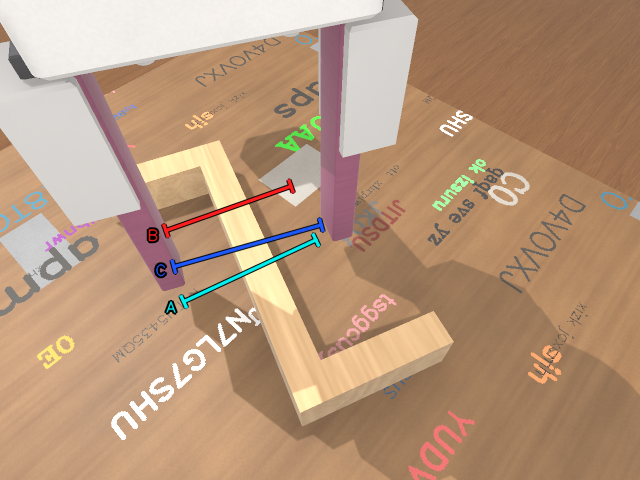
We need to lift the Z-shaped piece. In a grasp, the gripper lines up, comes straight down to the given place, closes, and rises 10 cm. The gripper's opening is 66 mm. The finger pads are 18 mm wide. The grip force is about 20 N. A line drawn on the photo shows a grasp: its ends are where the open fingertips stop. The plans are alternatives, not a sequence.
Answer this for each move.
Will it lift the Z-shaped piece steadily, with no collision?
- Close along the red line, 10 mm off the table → Yes
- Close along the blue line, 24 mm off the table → No
